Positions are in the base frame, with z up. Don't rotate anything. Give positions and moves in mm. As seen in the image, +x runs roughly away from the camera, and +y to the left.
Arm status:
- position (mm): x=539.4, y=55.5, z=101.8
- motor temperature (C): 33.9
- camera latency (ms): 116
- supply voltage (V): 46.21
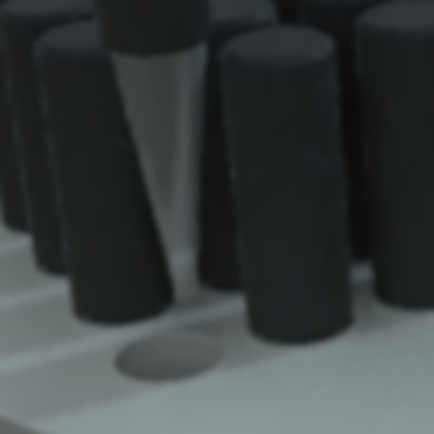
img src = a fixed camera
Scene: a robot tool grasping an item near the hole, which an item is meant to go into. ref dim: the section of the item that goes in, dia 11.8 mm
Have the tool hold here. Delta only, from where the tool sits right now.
x=0.0, y=0.0, z=0.0
